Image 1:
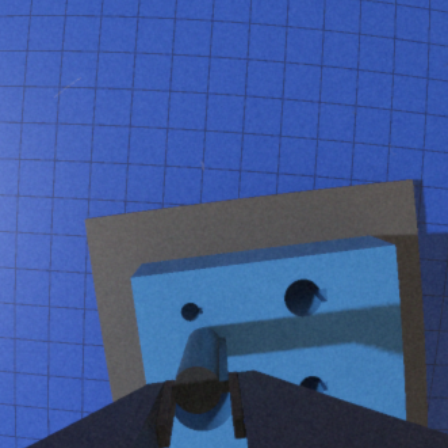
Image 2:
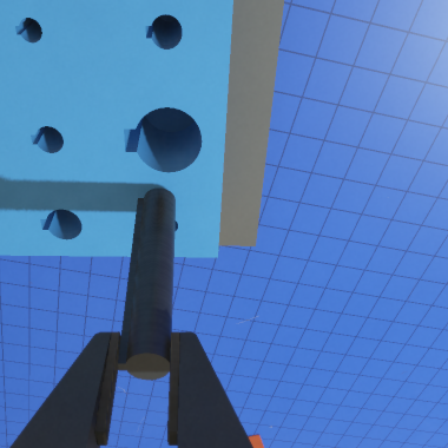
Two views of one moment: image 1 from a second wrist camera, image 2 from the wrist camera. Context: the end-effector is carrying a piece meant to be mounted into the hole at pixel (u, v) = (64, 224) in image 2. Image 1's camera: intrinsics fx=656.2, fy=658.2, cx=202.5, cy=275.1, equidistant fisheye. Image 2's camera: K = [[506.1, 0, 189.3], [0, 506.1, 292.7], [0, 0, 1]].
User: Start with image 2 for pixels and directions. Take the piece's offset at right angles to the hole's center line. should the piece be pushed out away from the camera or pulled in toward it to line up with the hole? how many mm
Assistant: pushed out away from the camera, 21.1 mm
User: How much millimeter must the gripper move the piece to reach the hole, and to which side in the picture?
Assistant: 32.0 mm to the left
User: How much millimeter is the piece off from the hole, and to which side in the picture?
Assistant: 32.0 mm to the right
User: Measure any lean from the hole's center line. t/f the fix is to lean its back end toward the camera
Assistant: true
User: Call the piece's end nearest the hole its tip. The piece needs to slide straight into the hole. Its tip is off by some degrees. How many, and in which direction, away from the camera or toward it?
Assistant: 5 degrees, toward the camera.
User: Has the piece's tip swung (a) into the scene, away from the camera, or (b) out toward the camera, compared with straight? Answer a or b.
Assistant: b
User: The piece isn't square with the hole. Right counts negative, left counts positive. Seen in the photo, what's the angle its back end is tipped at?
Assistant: -2°
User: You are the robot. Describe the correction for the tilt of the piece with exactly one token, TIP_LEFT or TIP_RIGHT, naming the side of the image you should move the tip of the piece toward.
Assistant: TIP_RIGHT
